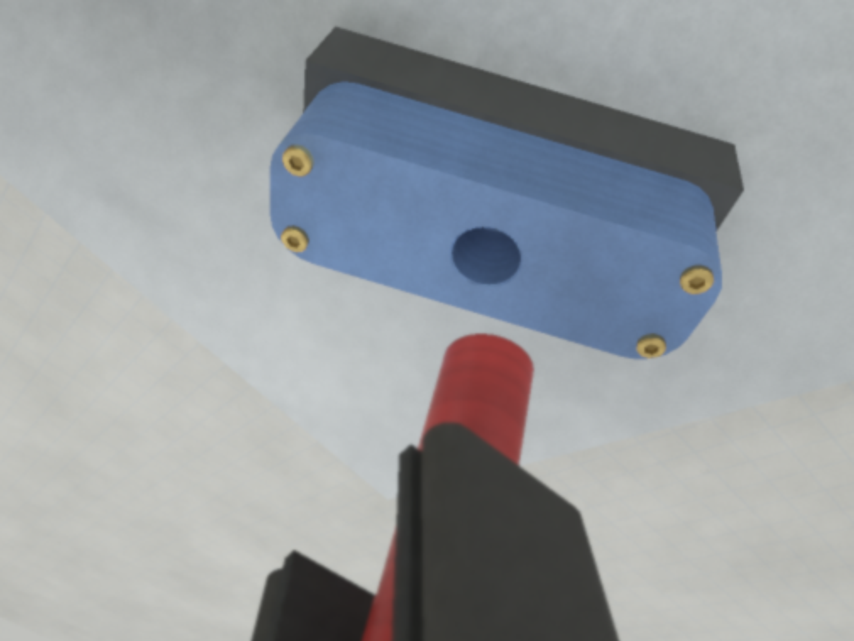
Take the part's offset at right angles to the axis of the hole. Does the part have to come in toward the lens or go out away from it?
out

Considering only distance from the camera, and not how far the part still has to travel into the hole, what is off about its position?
It is too close to the camera

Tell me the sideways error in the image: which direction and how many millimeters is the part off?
Right, 4.2 mm
